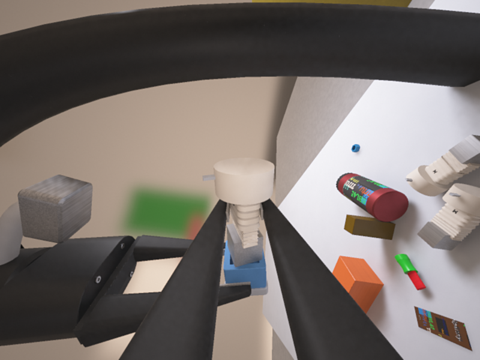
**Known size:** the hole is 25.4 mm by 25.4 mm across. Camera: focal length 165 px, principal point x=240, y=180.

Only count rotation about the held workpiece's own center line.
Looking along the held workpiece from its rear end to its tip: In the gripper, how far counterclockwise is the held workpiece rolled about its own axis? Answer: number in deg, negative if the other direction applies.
17

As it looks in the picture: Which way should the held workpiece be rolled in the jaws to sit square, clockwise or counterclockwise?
Clockwise
